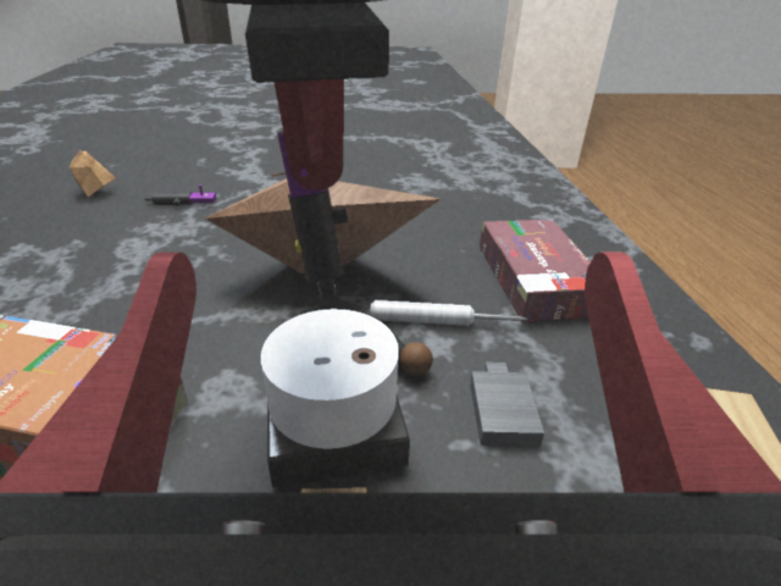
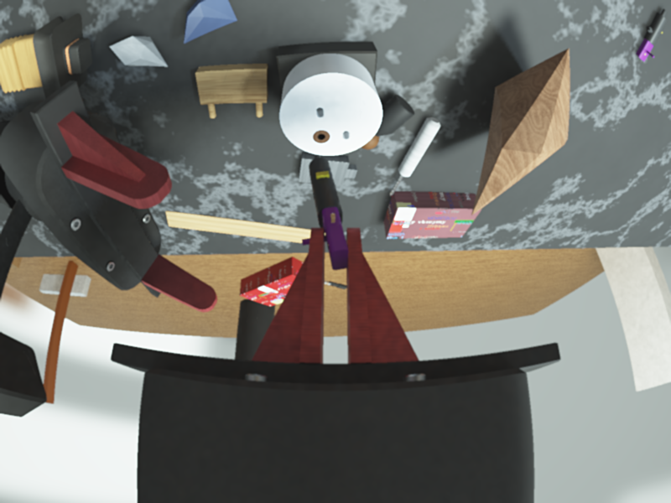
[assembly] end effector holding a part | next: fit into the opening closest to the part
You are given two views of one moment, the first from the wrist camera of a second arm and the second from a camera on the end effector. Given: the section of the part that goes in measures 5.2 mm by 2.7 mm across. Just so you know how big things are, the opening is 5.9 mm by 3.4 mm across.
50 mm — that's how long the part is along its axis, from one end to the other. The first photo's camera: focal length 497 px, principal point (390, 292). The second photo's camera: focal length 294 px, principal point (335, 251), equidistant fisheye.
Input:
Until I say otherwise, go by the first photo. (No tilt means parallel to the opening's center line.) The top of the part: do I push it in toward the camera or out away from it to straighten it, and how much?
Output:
In toward the camera, 6 degrees

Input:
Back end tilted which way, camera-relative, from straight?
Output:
Away from the camera.

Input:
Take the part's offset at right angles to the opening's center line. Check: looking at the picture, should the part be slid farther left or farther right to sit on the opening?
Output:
Farther left

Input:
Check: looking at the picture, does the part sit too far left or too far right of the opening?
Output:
Too far right

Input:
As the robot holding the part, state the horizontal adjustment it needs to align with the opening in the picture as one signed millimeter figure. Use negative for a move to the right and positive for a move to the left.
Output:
+3.4 mm

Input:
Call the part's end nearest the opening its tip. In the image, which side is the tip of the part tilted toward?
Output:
Right

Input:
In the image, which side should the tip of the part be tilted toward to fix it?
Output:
Left

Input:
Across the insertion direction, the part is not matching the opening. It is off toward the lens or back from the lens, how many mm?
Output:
Toward the lens, 1.9 mm.

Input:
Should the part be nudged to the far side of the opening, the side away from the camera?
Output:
Yes

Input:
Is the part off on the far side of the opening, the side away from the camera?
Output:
No
